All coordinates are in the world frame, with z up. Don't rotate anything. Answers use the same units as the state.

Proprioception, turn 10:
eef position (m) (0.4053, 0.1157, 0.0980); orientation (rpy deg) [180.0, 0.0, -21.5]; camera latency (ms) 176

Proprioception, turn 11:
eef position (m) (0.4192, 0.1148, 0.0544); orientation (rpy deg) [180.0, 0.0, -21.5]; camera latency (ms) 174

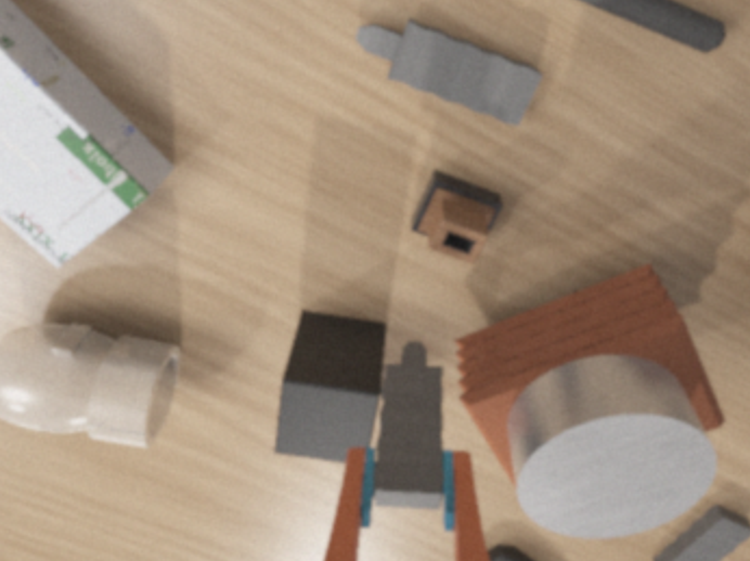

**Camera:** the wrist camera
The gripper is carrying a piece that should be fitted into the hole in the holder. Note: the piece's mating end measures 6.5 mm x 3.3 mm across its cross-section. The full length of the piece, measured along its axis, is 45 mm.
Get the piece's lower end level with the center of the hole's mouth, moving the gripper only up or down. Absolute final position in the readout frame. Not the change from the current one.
(0.4192, 0.1148, 0.0539)
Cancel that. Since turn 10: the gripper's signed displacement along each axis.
(0.0139, -0.0009, -0.0436)
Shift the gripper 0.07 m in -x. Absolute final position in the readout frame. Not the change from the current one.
(0.3492, 0.1148, 0.0544)
